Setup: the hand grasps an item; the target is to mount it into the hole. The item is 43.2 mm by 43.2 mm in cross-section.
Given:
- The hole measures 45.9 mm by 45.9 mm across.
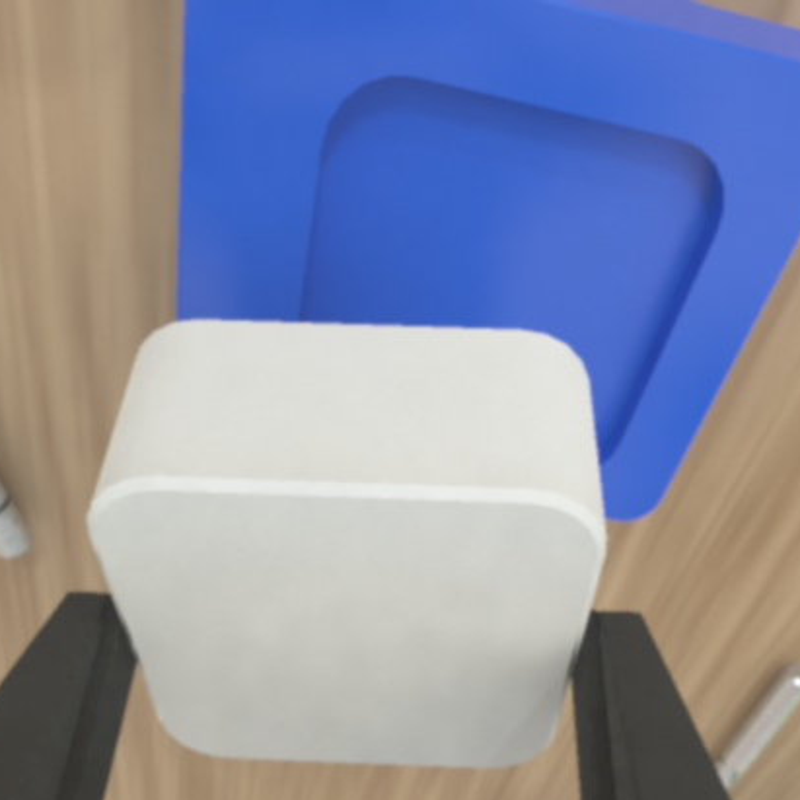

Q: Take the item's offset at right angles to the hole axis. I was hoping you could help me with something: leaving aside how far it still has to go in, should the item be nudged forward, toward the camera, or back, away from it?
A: forward
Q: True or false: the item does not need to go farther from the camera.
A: True
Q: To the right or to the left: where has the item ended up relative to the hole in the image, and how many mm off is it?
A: To the left, 15.6 mm
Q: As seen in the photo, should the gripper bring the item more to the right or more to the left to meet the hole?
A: It should bring it more to the right.
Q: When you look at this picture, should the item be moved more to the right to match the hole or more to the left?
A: right
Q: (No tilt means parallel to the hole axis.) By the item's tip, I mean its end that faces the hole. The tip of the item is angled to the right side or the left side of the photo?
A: It is angled to the right side.
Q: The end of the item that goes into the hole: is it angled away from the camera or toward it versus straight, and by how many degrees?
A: Toward the camera, 5.5°
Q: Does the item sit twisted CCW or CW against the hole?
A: It sits twisted 11.1° CCW.
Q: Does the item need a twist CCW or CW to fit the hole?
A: It needs an 11.1° twist CW.
